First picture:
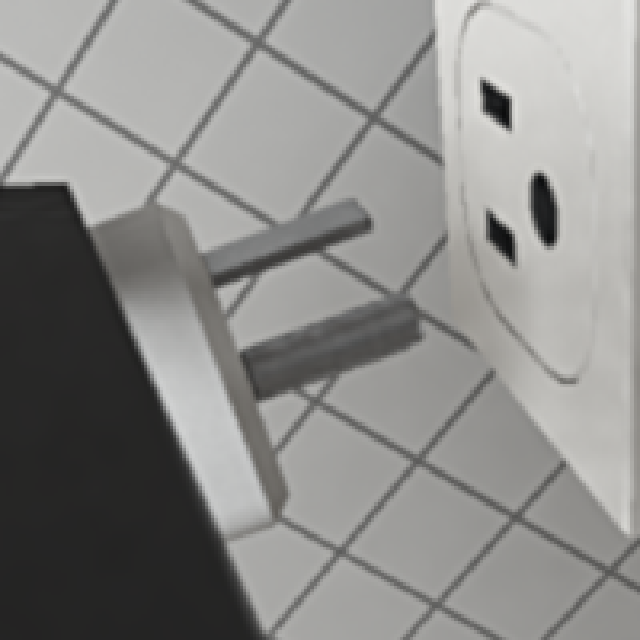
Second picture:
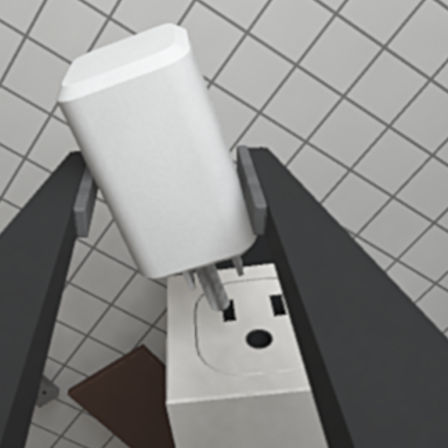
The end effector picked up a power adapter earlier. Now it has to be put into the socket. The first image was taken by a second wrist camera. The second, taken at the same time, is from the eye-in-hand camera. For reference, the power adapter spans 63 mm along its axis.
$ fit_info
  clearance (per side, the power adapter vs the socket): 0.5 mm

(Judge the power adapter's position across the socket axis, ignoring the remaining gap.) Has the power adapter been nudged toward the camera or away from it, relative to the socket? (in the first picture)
Away from it

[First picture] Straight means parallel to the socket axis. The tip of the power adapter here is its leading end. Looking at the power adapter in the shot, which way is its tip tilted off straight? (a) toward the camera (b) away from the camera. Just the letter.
a

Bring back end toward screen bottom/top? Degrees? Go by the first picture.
Toward screen top, 10°

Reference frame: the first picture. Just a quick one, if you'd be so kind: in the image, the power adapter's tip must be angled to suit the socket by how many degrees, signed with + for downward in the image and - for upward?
+10°

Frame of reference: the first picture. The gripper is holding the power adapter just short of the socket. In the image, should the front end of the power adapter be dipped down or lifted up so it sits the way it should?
down

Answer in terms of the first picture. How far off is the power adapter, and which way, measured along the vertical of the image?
7.1 mm toward the bottom

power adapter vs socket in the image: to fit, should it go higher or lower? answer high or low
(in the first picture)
high
